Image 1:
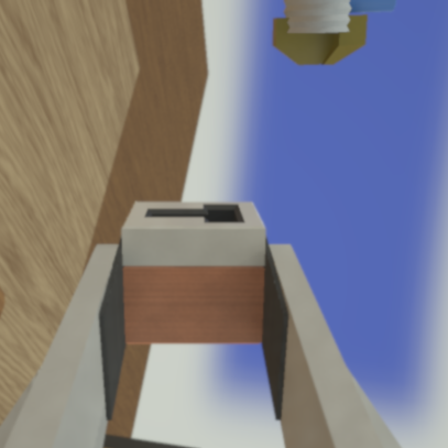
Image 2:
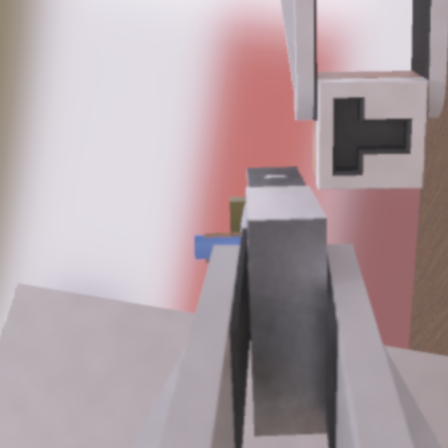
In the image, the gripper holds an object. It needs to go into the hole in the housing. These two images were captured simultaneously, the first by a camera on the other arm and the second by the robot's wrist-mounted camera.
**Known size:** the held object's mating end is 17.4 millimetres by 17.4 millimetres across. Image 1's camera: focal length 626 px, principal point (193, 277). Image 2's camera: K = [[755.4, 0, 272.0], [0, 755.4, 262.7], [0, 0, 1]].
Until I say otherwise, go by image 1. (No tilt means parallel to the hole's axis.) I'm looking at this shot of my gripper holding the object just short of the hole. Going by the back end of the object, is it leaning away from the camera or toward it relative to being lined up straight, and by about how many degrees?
Toward the camera, 5°

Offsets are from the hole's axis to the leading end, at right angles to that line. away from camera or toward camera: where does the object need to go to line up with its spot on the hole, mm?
toward camera, 17 mm

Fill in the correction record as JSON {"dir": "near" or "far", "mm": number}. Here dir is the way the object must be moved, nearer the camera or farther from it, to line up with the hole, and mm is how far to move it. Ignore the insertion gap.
{"dir": "near", "mm": 17}

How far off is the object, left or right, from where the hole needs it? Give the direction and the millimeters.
25 mm right
